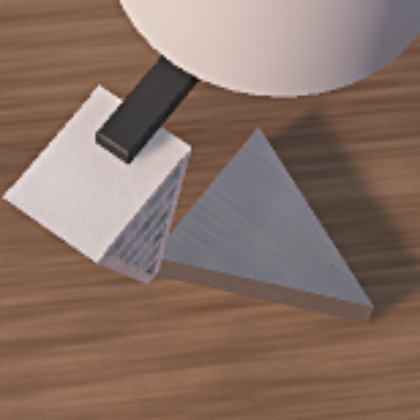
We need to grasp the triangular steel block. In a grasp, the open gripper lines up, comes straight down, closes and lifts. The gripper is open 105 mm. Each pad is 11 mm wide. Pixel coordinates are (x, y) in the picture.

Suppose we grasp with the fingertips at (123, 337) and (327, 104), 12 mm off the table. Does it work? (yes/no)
yes
